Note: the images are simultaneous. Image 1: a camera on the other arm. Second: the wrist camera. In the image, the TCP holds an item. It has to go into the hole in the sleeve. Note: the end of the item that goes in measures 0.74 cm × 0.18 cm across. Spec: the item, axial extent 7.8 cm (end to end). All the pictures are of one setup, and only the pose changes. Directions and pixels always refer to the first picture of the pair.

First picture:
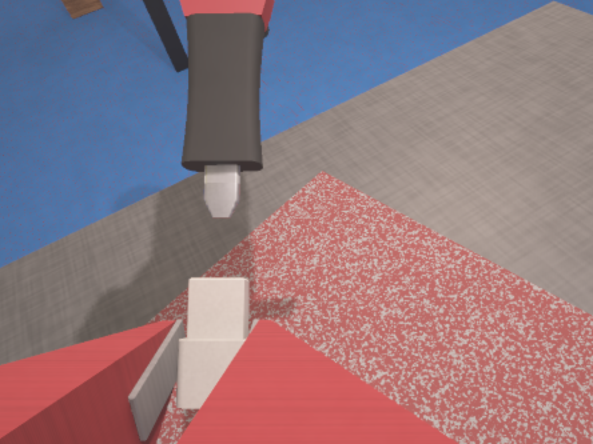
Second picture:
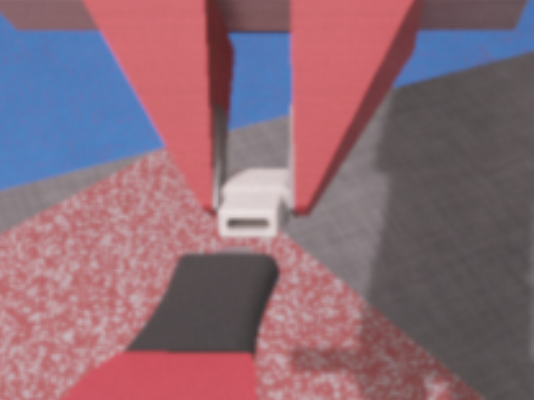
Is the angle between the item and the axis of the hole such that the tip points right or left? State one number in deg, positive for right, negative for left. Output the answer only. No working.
0

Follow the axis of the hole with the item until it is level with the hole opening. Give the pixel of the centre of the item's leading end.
(219, 278)

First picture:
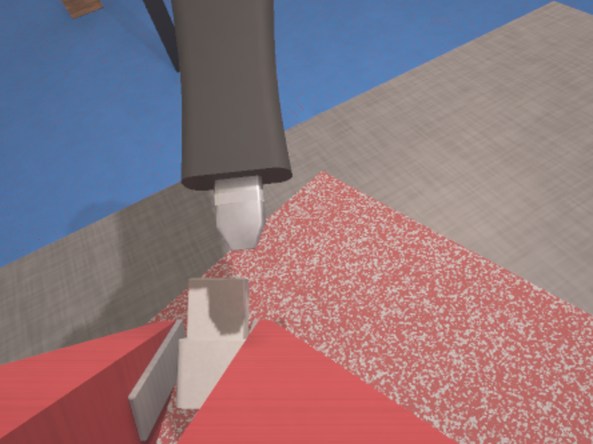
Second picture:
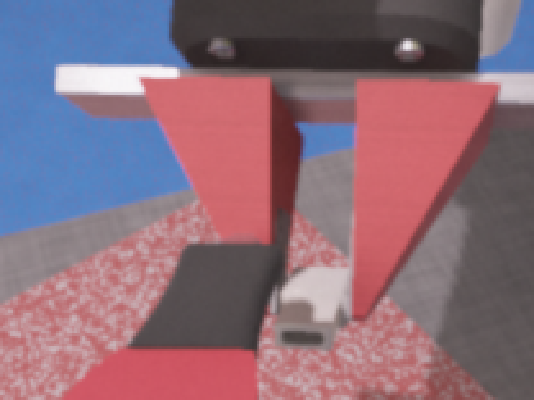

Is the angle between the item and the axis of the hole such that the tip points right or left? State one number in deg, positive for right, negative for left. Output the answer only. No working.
+5

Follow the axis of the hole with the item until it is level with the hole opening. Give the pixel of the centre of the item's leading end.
(243, 270)
